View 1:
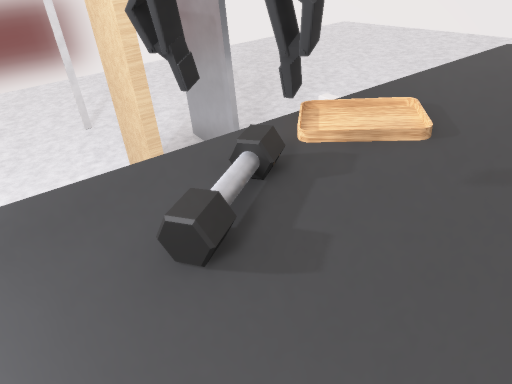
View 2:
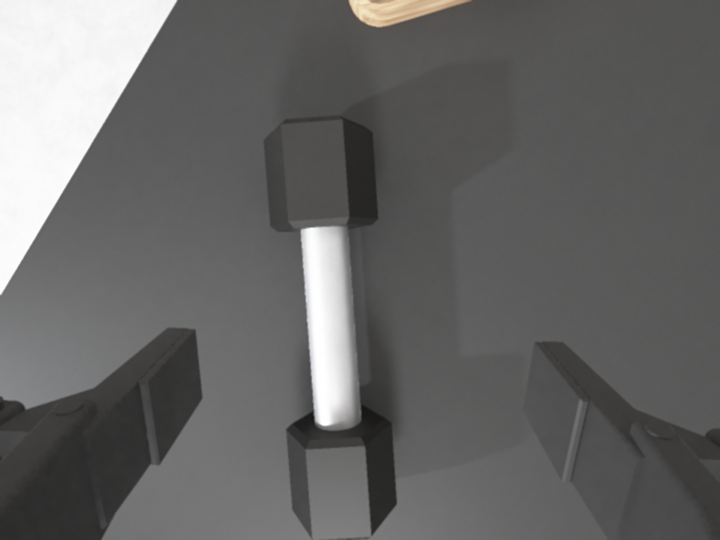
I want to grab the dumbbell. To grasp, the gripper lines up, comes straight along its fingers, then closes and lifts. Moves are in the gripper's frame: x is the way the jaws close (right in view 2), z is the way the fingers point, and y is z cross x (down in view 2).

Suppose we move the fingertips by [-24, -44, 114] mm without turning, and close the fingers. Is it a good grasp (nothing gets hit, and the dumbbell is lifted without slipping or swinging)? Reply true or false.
false

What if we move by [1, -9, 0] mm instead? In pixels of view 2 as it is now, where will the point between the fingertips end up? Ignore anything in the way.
[369, 340]

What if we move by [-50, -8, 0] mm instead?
[183, 337]
